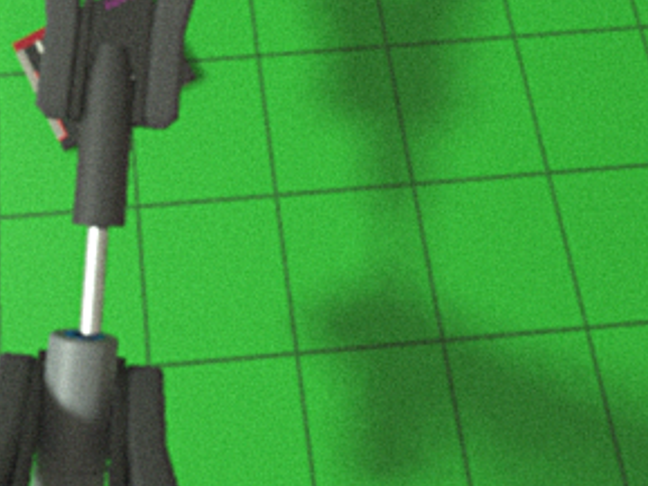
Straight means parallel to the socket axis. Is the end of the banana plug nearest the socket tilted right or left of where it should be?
right
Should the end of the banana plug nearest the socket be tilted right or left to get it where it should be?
left
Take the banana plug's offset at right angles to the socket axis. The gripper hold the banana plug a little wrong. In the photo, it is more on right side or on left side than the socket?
Right side
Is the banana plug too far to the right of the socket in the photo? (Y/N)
Y
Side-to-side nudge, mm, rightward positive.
-1 mm
